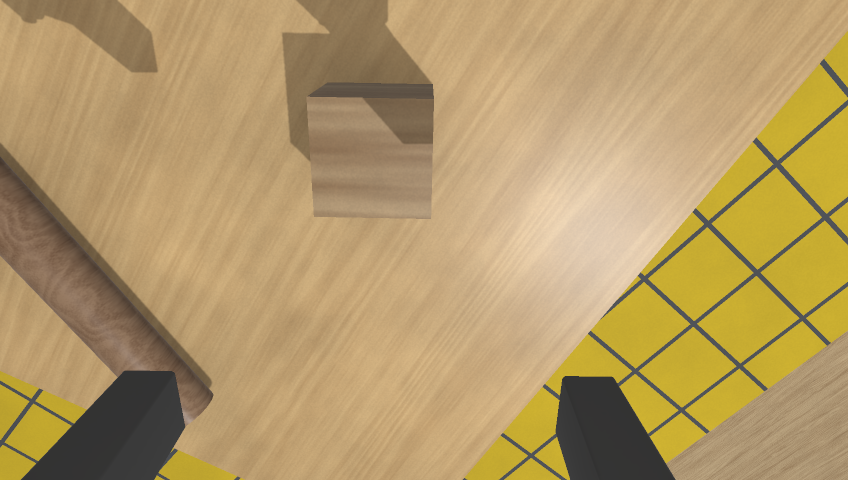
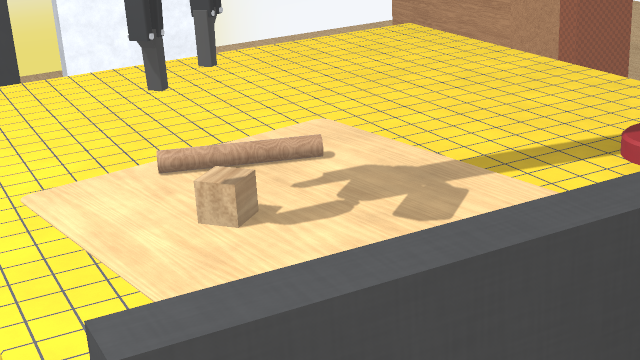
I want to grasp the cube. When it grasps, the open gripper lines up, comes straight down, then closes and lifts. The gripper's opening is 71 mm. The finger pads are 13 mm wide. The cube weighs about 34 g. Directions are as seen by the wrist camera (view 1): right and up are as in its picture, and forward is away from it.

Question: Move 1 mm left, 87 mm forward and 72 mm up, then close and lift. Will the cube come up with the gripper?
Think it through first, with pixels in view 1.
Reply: Open fingertips: (289, 120) and (493, 122)
Their height above the table: 16 mm
Way in: clear.
The fingers overlap it by 22 mm from their tips.
Width at the pads: 38 mm
Once gripped, the pads press on it head-on.
Weight: about 34 g
Center of mass: (376, 146), 8 mm horizontally from the middle of where it's gripped
The pads can hold that.
Answer: Yes.

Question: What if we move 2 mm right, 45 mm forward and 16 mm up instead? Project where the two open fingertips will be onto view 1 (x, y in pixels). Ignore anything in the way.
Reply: (262, 293) and (525, 296)

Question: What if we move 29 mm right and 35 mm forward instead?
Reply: (356, 359) and (638, 363)

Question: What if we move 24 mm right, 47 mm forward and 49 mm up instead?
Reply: (343, 169) and (602, 173)
